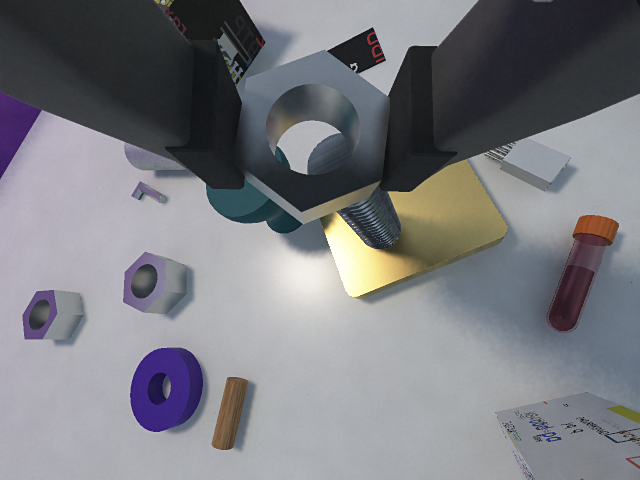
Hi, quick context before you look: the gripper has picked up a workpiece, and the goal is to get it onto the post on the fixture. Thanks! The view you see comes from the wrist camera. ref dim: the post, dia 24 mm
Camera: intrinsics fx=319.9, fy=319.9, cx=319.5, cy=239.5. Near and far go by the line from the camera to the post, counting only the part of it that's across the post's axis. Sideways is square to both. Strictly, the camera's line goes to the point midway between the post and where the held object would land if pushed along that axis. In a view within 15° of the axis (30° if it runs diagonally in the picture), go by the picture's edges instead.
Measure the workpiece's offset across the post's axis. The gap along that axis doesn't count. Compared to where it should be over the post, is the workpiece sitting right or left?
left
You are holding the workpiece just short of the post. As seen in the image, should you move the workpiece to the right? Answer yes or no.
Yes
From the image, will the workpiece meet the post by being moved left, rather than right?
No
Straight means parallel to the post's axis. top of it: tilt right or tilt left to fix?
left
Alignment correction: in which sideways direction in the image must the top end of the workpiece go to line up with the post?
Left
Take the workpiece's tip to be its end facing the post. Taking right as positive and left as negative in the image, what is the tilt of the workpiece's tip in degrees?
-13°
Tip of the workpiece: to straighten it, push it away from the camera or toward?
Toward
